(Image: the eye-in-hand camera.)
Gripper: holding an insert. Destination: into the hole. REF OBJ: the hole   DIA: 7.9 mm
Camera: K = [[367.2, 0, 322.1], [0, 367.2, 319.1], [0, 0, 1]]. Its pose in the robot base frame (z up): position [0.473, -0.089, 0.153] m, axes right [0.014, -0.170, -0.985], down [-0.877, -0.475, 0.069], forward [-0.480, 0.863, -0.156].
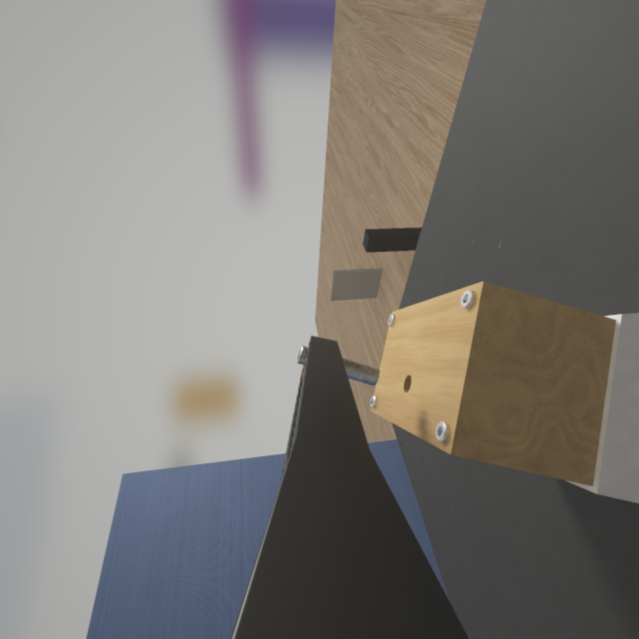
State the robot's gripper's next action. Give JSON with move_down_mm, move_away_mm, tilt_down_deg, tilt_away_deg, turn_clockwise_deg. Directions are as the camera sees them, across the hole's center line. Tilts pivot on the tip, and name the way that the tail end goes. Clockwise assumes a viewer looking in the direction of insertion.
{"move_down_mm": -0.4, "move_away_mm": 12.2, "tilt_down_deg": 3, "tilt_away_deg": 1, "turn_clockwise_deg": 0}
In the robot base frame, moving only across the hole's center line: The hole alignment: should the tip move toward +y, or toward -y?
+y
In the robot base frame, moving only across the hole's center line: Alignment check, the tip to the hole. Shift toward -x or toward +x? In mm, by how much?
6.3 mm -x
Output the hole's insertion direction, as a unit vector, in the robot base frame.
[-0.26, -0.18, -0.95]
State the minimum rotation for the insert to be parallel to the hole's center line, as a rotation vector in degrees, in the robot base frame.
[0, -3, 0]
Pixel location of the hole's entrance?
(407, 383)
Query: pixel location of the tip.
(375, 377)
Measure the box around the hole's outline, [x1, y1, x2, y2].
[403, 374, 411, 393]
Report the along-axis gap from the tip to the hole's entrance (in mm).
17.9
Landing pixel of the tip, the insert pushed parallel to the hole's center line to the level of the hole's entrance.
(418, 387)
